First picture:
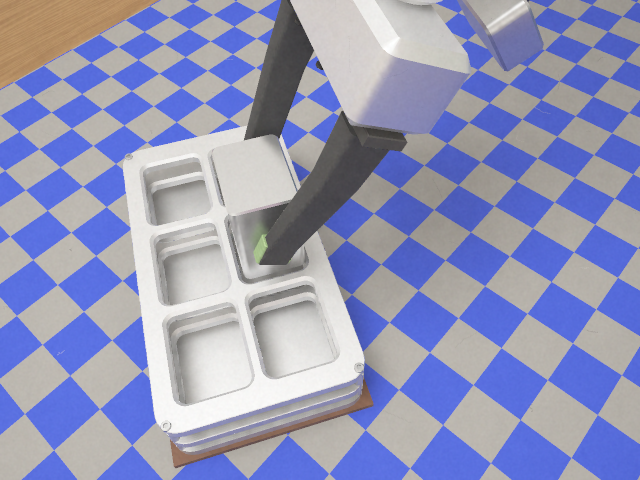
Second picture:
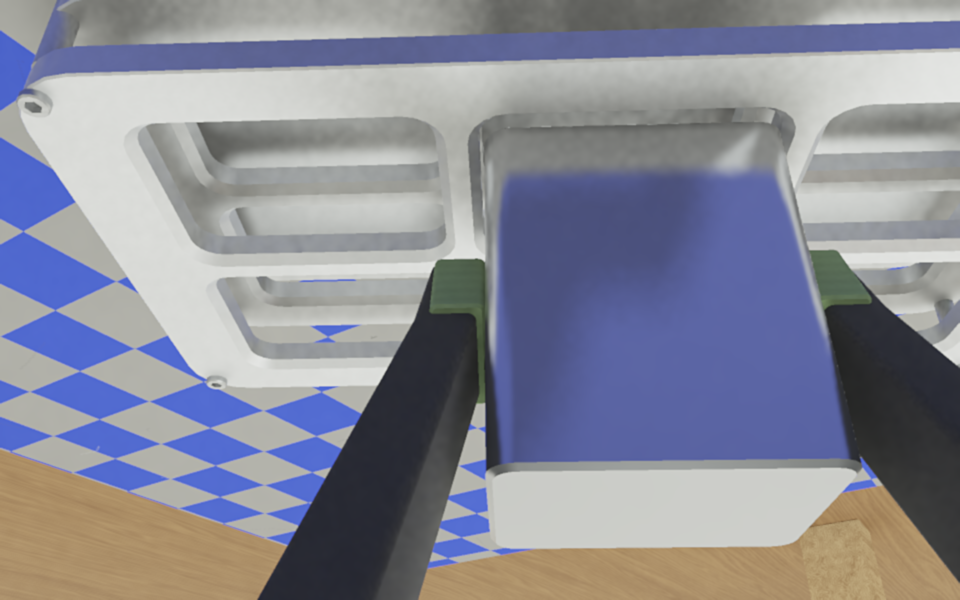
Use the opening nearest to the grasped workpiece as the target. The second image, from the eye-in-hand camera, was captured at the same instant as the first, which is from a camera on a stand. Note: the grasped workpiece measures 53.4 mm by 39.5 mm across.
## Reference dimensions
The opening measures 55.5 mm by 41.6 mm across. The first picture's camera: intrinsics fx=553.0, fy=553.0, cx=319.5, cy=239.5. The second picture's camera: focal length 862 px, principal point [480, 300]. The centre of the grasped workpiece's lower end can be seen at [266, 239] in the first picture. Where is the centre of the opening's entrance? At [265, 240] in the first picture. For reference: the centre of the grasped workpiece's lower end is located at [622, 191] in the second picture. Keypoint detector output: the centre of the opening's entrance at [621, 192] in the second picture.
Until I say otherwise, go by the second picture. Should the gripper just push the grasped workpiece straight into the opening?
Yes. It's lined up and straight, so slide it straight in.
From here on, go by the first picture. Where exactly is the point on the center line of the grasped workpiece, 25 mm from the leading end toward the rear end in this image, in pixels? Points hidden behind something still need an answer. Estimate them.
[262, 216]
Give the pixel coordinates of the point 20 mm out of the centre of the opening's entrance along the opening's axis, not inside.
[261, 221]
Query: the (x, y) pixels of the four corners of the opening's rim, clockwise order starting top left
[225, 216], [285, 201], [308, 266], [243, 283]
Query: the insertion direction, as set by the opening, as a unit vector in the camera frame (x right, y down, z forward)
[0.03, 0.58, 0.82]
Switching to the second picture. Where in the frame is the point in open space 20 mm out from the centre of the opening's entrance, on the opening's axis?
[631, 277]
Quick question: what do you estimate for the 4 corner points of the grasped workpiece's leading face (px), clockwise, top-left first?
[489, 127], [778, 121], [733, 244], [493, 249]
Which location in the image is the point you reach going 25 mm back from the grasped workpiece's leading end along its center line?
[634, 299]
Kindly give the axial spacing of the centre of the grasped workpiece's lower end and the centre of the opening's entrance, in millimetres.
0.2
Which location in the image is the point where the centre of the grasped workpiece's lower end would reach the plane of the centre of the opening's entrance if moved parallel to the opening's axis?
[622, 190]
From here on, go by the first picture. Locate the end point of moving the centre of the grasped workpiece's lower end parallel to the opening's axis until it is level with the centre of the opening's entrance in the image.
[266, 240]
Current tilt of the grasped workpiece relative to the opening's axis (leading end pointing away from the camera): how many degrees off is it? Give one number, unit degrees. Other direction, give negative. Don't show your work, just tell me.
0
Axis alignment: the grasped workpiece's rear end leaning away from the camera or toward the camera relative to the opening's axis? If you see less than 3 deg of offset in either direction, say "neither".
neither
